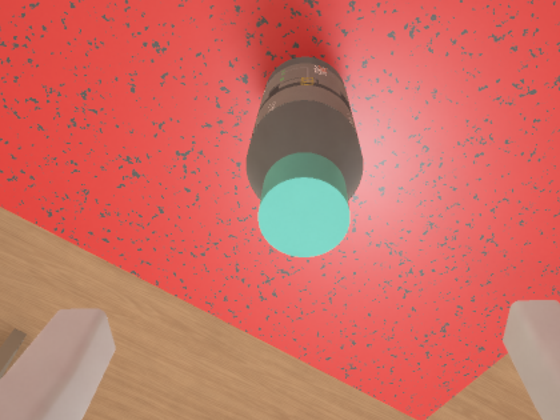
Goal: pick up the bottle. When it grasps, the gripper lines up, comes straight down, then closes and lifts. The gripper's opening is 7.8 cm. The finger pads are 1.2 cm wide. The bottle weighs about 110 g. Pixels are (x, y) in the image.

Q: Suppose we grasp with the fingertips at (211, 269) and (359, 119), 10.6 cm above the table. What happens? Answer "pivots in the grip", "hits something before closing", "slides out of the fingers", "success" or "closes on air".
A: success
